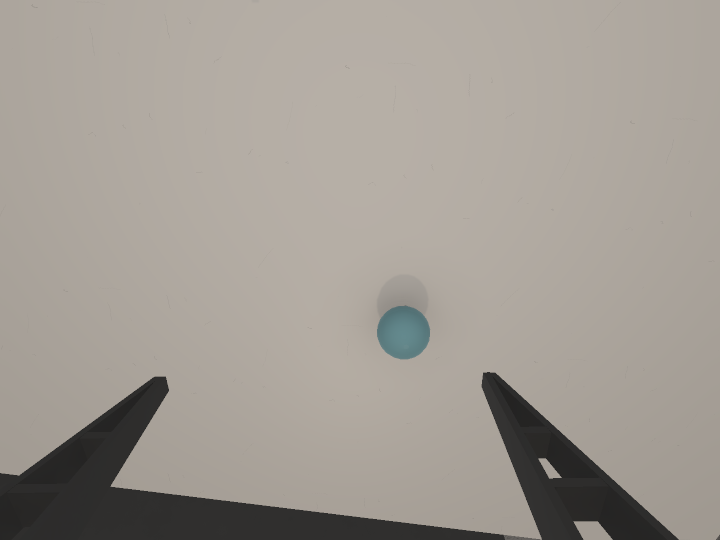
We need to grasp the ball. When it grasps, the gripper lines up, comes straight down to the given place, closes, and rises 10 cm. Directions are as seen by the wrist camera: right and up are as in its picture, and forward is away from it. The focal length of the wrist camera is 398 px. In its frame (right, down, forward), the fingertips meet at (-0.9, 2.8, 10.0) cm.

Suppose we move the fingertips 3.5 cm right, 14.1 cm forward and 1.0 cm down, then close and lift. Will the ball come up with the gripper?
Yes.

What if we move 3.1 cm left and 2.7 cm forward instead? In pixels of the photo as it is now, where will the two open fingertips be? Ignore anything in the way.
(112, 359) and (358, 355)

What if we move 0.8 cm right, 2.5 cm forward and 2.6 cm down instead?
(231, 443) and (484, 440)

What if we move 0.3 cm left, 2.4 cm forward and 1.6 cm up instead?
(194, 309) and (449, 305)

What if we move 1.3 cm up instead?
(167, 332) and (482, 328)

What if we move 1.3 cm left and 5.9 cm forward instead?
(205, 340) and (403, 337)

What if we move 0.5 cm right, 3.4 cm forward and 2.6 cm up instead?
(230, 276) and (464, 273)

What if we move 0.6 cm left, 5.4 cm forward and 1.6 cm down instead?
(220, 384) and (424, 382)
